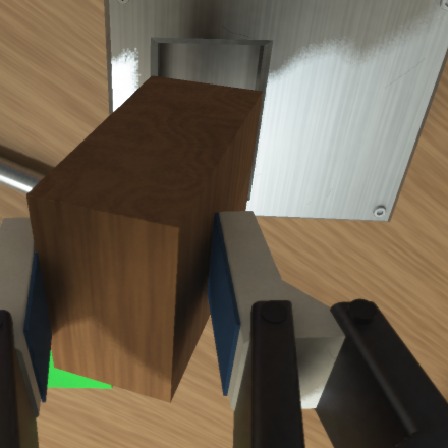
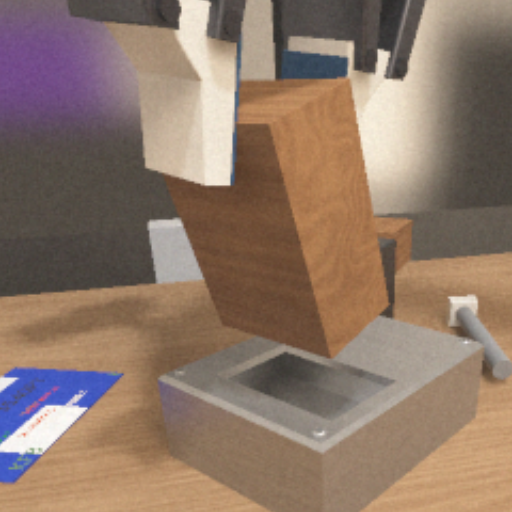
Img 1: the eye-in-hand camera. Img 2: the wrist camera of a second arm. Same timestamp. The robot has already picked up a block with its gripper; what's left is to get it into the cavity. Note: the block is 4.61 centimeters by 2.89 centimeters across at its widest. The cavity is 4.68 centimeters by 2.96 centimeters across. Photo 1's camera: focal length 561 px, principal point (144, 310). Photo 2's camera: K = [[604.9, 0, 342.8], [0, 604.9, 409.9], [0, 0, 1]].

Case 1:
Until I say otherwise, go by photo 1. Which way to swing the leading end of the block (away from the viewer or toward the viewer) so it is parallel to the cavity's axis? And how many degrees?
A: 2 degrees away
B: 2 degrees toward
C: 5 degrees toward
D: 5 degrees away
B
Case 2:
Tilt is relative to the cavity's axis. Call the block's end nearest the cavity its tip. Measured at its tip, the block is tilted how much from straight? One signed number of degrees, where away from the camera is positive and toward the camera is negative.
+2°
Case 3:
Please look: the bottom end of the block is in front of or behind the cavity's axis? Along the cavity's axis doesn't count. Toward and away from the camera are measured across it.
Behind
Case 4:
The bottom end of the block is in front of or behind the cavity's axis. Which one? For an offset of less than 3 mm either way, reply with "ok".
ok
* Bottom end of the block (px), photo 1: (199, 167)
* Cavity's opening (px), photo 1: (204, 126)
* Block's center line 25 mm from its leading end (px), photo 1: (169, 212)
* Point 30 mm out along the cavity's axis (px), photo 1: (204, 176)
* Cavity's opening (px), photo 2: (305, 377)
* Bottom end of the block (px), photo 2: (303, 315)
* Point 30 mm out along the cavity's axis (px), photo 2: (302, 290)
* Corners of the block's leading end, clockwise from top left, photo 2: (222, 324), (280, 279), (389, 305), (331, 359)
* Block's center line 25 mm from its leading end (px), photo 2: (282, 242)
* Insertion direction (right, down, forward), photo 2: [0.00, 0.87, 0.49]
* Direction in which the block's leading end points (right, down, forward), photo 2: [0.20, 0.73, 0.65]
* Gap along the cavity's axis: 23 mm
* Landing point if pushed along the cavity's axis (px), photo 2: (305, 380)
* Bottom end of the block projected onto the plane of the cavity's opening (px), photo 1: (200, 130)
